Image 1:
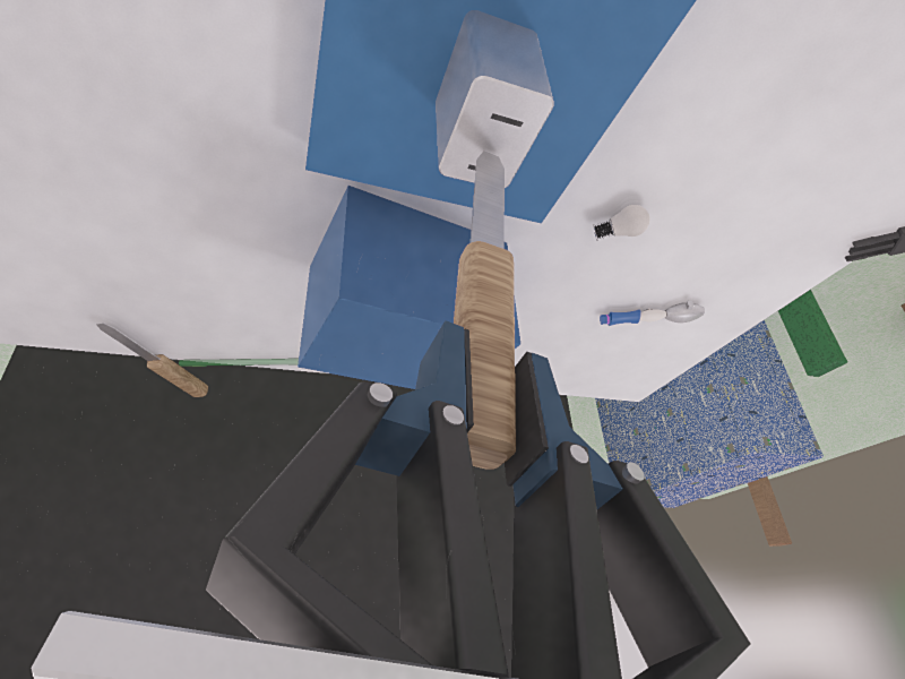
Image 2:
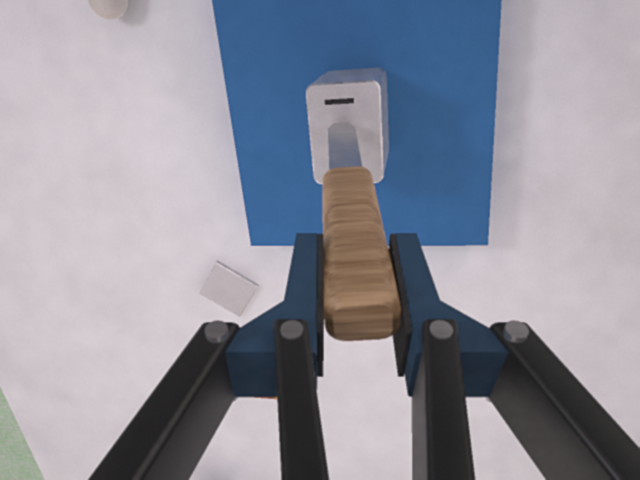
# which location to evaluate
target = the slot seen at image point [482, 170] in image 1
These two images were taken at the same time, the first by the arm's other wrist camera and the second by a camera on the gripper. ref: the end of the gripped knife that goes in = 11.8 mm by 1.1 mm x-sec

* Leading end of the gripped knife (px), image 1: (491, 154)
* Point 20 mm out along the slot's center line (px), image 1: (486, 203)
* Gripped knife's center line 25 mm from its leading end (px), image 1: (489, 189)
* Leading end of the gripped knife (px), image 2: (340, 123)
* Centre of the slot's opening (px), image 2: (339, 101)
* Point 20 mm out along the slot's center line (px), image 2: (332, 110)
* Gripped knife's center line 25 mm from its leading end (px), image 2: (342, 142)
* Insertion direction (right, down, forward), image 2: [0.18, -0.42, 0.89]
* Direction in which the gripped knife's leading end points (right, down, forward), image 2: [0.00, -0.51, 0.86]
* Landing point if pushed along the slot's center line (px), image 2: (341, 122)
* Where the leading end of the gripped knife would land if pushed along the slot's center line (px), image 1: (490, 152)

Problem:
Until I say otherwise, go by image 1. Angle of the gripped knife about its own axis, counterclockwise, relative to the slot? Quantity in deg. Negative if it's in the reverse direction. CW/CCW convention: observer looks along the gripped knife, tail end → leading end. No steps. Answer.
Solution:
-1

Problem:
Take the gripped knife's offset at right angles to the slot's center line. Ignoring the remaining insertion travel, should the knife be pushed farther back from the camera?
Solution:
Yes.

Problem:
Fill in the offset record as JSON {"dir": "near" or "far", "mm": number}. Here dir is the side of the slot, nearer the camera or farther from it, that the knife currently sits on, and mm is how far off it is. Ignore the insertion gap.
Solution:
{"dir": "near", "mm": 8.2}

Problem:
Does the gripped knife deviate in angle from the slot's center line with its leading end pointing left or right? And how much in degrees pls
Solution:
Right, 5 degrees

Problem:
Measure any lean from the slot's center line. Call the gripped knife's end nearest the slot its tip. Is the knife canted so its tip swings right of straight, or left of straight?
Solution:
Right

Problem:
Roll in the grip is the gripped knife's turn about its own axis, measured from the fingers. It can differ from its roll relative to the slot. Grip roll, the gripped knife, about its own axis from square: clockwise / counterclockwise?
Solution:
Counterclockwise

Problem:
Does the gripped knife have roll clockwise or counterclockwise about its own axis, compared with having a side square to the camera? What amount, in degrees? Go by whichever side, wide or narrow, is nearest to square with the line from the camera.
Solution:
Clockwise, 22 degrees

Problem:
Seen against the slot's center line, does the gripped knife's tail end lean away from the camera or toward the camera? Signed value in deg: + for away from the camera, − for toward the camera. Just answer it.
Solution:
-10

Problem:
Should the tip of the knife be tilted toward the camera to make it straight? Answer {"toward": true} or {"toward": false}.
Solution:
{"toward": true}

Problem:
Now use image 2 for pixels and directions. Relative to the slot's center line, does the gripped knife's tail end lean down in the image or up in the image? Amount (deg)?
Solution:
Down, 6 degrees
